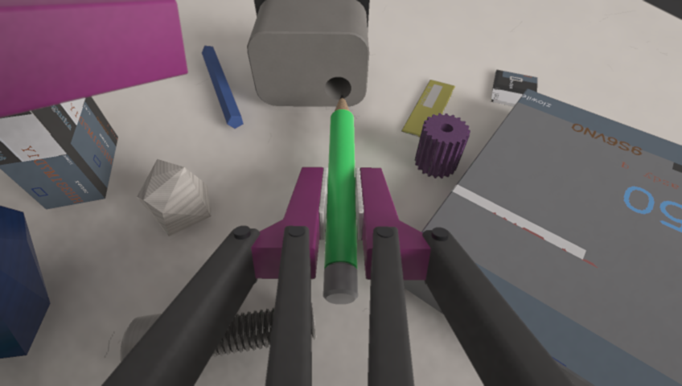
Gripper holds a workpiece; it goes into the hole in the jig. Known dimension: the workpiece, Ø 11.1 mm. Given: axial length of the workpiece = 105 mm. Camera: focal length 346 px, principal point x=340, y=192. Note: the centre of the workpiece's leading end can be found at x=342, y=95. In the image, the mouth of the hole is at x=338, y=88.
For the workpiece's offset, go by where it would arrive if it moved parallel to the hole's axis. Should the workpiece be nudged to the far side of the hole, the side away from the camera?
Yes
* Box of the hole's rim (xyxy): [324, 76, 351, 99]
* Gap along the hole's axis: 9.2 mm
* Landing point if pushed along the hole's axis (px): x=342, y=85
